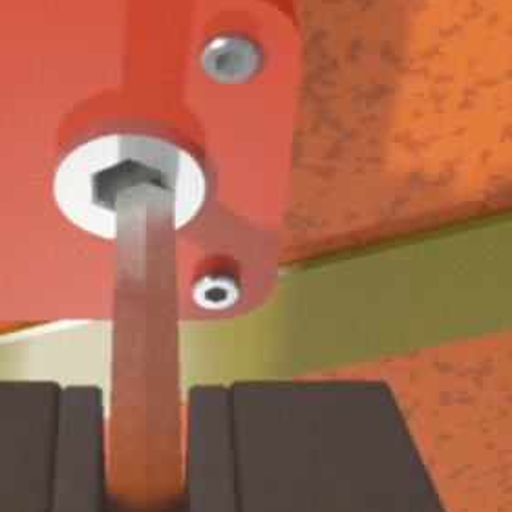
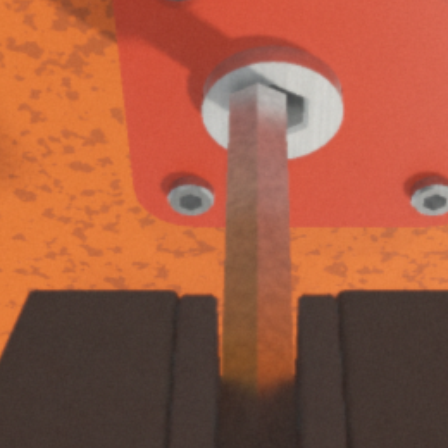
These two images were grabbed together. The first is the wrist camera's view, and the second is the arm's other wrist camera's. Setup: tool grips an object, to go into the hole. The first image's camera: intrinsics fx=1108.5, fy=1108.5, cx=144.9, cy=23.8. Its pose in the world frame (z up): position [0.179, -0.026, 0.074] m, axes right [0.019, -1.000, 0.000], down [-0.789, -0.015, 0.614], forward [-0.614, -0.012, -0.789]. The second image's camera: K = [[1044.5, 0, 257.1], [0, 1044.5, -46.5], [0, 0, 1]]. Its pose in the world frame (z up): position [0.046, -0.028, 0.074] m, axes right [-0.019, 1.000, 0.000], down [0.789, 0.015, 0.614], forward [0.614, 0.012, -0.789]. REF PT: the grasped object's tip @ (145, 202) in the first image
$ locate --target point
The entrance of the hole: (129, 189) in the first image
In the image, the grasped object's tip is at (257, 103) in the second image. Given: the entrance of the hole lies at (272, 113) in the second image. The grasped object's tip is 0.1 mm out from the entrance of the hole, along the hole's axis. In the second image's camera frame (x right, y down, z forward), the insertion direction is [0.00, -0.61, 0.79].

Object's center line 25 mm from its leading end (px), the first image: (145, 491)
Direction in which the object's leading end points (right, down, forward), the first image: [0.00, -0.61, 0.79]
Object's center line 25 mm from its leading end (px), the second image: (257, 375)
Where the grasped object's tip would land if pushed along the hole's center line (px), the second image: (257, 101)
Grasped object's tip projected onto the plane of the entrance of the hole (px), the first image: (145, 201)

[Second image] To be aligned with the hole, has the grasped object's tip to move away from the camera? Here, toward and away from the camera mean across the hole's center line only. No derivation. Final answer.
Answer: Yes

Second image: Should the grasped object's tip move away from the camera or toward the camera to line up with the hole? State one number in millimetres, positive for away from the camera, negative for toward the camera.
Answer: 1.4

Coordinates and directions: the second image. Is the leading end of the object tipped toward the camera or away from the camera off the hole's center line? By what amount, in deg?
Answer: 0 degrees

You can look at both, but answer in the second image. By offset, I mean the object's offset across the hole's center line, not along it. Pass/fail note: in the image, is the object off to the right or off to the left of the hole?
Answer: Off to the left
